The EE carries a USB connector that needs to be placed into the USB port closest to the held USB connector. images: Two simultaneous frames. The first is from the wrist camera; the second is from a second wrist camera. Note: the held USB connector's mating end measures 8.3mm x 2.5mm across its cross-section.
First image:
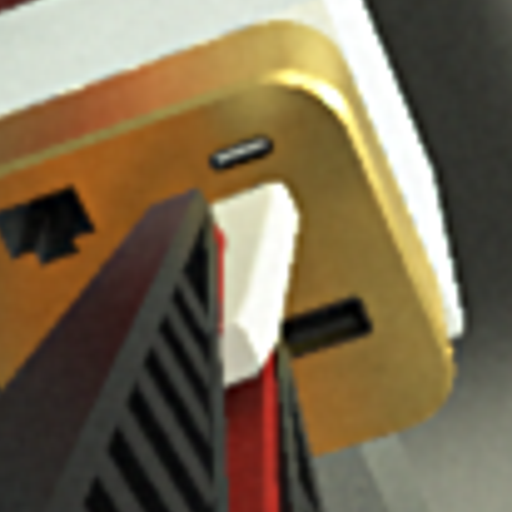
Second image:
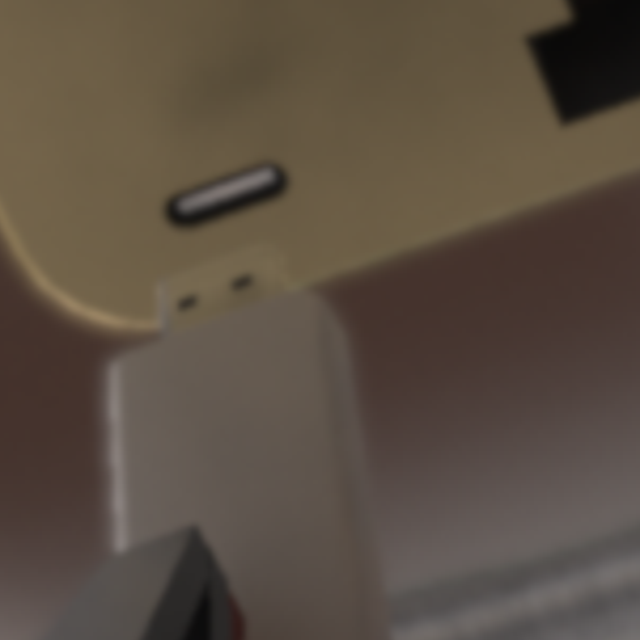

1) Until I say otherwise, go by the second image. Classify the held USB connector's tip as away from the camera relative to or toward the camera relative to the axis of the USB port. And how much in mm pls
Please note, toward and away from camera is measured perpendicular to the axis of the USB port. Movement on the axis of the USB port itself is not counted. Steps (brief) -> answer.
The second image: tip at (219, 268), USB port at (226, 196)
The first image: tip at (241, 202), USB port at (240, 153)
Let g be the gap along the axis, d the offset away from the second image's camera, and s the offset to the right in the second image
s ≈ -0.5 mm
In the second image it looks 4.5 mm out along the axis: 0.51 g + 0.86 d = 4.5
In the first image it looks 5.8 mm out along the axis: 0.46 g - 0.89 d + 0.06 s = 5.8
Solving: g = 10.6 mm, d = -1.1 mm
=> toward, 1.1 mm
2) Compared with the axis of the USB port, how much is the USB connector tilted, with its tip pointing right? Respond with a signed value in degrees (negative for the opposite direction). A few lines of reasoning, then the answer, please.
Tip at (219, 268)
20 mm back along its center line: (243, 512)
If it were straight, that would be at (220, 463)
The difference has a component of 23.0 px right
At about 17.99 px/mm, that's 23.0 / 17.99 = 1.3 mm
Its back end leans asin(1.3 / 20) = 4° that way, so its tip points left
=> -4
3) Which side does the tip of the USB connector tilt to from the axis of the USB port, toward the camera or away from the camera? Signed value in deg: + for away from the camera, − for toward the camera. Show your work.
Tip at (219, 268)
20 mm back along its center line: (243, 512)
If it were straight, that would be at (220, 463)
The difference has a component of 53.9 px away from the camera
At about 14.49 px/mm, that's 53.9 / 14.49 = 3.7 mm
Its back end leans asin(3.7 / 20) = 11° that way, so its tip points toward the camera
=> -11
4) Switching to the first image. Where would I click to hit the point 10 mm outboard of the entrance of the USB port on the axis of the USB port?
(238, 191)
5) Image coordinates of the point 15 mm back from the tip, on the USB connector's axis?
(228, 245)
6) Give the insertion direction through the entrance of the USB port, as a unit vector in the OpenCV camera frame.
[0.06, -0.28, 0.96]
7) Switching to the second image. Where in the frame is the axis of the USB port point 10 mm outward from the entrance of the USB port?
(226, 278)
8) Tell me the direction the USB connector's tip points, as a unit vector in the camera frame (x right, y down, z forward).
[-0.06, -0.60, 0.80]
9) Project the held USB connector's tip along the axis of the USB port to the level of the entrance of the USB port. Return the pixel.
(219, 182)
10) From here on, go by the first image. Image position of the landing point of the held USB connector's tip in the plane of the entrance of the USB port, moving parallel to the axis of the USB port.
(244, 161)
